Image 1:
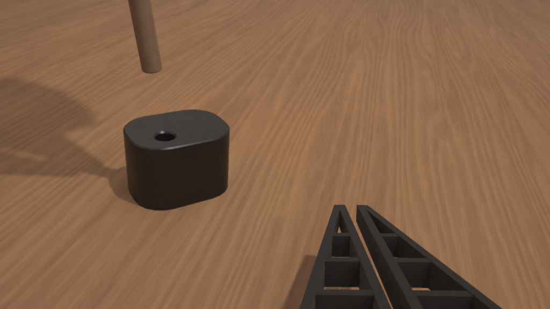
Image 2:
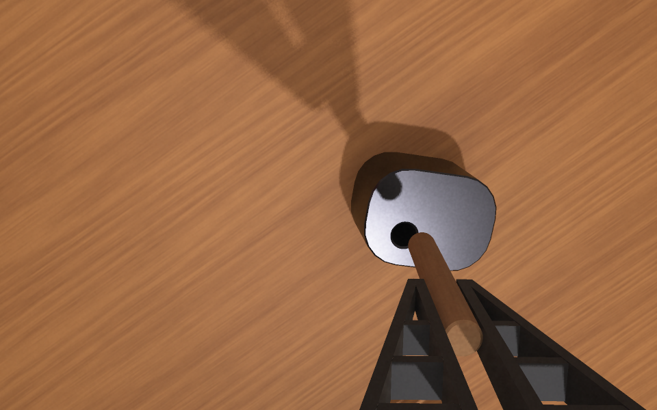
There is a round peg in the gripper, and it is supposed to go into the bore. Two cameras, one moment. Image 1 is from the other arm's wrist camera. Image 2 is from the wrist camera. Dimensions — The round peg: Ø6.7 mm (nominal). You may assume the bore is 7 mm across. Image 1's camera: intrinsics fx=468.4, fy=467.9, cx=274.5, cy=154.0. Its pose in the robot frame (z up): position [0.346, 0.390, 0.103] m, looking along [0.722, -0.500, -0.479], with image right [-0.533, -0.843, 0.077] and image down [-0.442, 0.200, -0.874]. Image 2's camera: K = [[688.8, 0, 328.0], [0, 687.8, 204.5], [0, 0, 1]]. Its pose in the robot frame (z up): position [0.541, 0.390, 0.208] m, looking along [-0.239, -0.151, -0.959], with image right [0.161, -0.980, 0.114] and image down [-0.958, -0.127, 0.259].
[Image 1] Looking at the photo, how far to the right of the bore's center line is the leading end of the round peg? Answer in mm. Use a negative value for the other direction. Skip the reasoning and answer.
-3.2
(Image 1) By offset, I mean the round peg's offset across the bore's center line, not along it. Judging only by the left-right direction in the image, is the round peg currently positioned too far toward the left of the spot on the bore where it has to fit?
Yes
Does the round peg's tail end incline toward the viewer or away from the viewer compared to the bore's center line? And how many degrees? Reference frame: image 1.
toward, 1 degree
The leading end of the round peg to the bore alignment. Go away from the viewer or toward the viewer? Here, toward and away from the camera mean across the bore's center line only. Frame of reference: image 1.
toward
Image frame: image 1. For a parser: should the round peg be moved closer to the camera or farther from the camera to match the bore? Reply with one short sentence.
It should be moved closer to the camera.
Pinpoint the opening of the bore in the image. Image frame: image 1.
(164, 136)
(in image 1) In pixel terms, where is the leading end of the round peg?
(152, 70)
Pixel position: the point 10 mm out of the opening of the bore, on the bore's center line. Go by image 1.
(163, 110)
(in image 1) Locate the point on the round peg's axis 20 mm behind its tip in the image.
(141, 10)
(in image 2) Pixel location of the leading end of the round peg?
(421, 244)
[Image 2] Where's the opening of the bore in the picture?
(404, 235)
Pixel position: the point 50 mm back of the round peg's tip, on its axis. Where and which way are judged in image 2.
(456, 323)
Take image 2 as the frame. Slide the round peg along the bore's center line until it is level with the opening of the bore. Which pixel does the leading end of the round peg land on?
(401, 219)
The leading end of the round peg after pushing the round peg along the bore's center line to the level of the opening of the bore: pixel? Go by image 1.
(155, 131)
